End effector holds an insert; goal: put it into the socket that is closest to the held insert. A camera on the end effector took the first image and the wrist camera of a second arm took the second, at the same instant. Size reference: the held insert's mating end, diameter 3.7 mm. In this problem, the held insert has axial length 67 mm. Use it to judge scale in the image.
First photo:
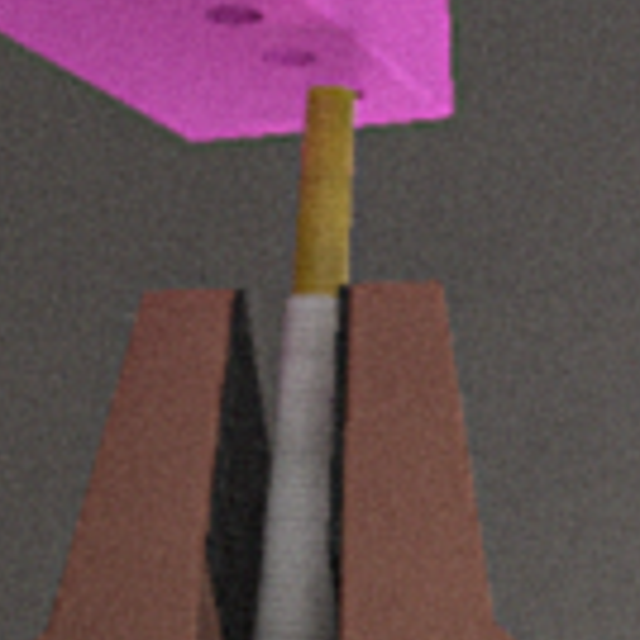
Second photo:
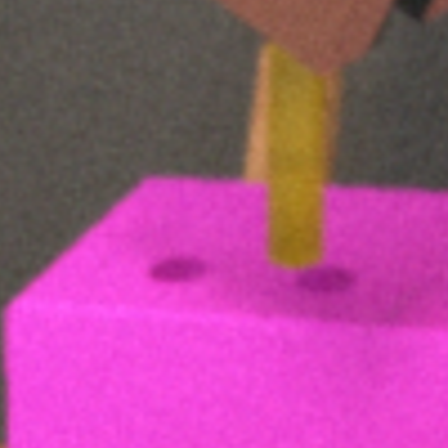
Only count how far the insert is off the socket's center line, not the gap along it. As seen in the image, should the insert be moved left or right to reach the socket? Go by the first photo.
Left
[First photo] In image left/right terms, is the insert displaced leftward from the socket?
No
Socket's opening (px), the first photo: (289, 58)
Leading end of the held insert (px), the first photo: (330, 91)
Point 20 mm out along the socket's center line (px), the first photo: (280, 362)
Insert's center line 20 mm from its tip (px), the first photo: (313, 403)
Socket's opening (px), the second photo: (326, 279)
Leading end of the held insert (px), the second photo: (295, 258)
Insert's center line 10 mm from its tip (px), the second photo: (296, 96)
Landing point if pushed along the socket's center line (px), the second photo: (295, 296)
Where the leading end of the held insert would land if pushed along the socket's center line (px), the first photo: (331, 59)
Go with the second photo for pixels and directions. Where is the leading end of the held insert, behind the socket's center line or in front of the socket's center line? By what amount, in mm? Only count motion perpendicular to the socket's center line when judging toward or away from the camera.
2.4 mm in front
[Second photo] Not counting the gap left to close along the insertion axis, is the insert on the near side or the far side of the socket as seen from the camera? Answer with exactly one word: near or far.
near
